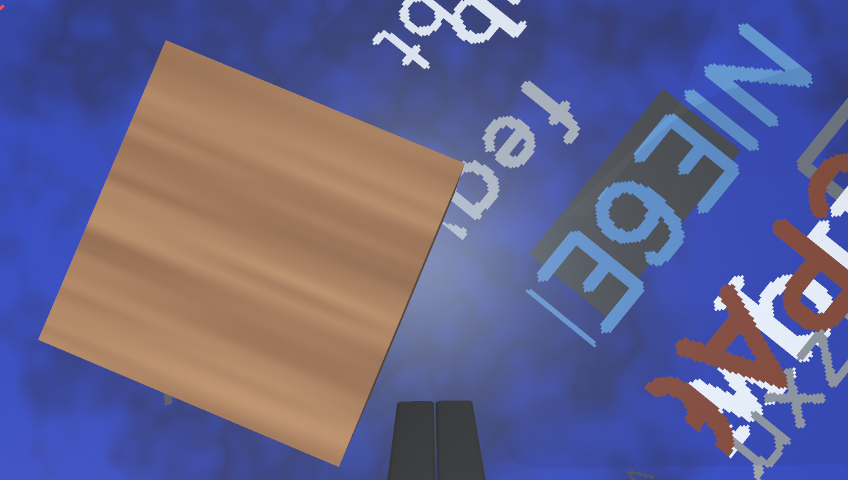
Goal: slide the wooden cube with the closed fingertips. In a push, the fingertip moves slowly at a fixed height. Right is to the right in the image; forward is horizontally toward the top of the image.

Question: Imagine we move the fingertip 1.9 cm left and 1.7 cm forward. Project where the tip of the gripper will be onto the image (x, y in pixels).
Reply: (320, 326)

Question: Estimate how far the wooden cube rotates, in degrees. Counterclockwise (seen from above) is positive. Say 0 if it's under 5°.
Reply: -18

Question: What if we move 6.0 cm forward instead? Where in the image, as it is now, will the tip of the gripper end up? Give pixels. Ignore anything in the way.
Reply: (435, 60)
